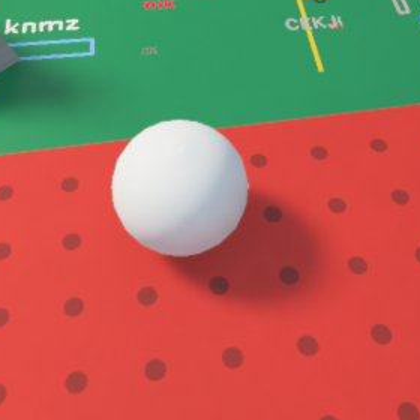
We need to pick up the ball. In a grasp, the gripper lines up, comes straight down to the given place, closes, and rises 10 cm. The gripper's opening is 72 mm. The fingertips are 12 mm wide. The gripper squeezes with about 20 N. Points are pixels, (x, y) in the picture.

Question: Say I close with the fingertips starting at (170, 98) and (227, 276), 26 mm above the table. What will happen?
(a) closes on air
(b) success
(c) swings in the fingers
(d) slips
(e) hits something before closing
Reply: b
